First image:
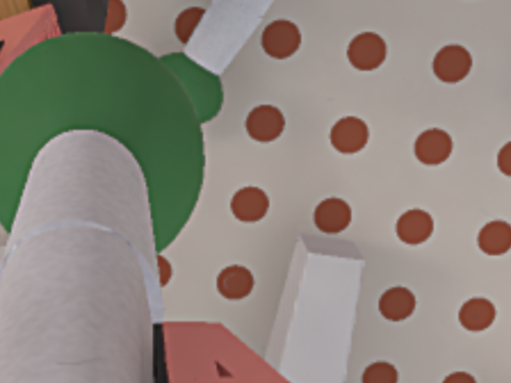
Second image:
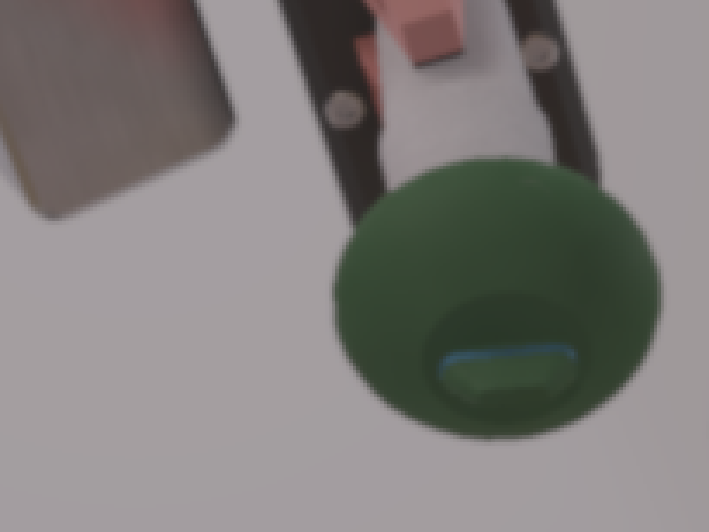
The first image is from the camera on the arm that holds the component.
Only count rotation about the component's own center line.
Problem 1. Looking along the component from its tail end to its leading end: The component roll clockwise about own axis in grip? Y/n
no
